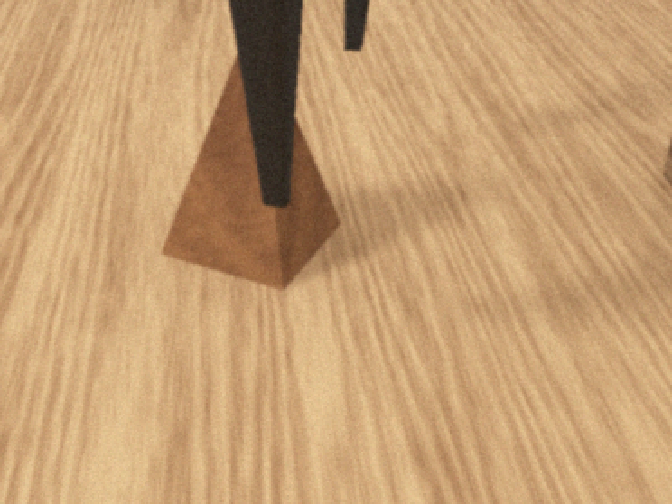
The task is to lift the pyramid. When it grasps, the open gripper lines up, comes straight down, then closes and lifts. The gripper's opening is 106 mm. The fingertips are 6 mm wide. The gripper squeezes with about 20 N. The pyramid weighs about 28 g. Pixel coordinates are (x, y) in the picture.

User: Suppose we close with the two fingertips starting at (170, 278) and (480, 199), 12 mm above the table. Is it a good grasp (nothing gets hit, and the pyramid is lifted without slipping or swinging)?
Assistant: No
